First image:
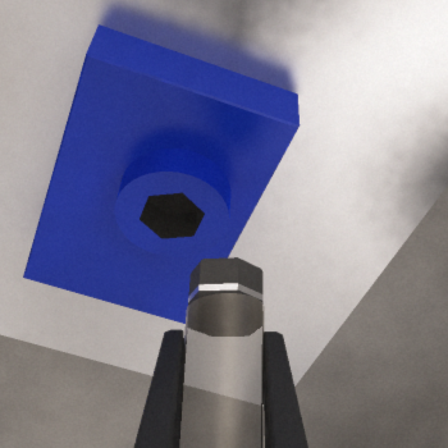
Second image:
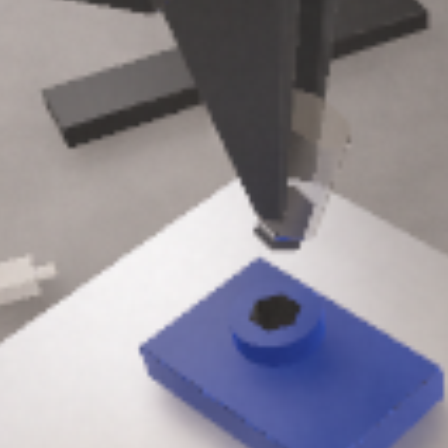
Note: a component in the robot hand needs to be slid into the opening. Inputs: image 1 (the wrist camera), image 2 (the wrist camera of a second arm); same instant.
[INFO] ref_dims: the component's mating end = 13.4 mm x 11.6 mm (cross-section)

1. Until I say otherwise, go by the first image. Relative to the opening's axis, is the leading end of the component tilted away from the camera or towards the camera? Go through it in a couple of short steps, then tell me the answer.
If it were straight, the component would be seen about 47° from end-on
It's seen about 69° from end-on
Its back end leans 69 - 47 = 22° away from the camera, so its leading end points towards the camera
Answer: Towards
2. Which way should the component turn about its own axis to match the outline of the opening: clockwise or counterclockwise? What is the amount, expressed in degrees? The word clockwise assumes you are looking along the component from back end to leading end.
1 degree clockwise
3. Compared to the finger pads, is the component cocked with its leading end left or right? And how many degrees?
1 degree right
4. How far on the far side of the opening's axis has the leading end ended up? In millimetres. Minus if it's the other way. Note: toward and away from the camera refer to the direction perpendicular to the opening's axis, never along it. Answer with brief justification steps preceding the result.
The first image: leading end at (226, 269), opening at (171, 216)
The second image: leading end at (279, 233), opening at (275, 312)
Let g be the gap along the axis, d the offset away from the first image's camera, and s the offset to the right in the first image
s ≈ 11.5 mm
In the first image it looks 7.9 mm out along the axis: 0.68 g + 0.73 d - 0.04 s = 7.9
In the second image it looks 18.8 mm out along the axis: 0.71 g - 0.45 d + 0.54 s = 18.8
Solving: g = 15.7 mm, d = -3.2 mm
Answer: -3.2
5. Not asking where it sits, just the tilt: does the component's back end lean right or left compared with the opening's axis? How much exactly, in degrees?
3 degrees right
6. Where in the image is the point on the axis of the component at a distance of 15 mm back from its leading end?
(223, 353)
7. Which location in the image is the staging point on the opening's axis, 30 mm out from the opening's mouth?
(151, 337)
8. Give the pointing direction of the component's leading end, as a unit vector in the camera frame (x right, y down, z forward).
[0.05, -0.86, 0.51]
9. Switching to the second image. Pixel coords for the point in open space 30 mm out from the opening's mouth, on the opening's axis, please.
(255, 221)
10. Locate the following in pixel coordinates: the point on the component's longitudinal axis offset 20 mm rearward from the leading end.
(296, 179)
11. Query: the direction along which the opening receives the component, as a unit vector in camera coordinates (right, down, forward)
[0.03, 0.64, 0.76]
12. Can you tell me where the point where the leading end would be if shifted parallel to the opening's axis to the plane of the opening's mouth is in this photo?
(288, 279)
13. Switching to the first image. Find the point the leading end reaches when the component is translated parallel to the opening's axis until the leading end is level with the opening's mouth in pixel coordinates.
(230, 211)
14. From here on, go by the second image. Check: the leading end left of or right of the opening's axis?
Right
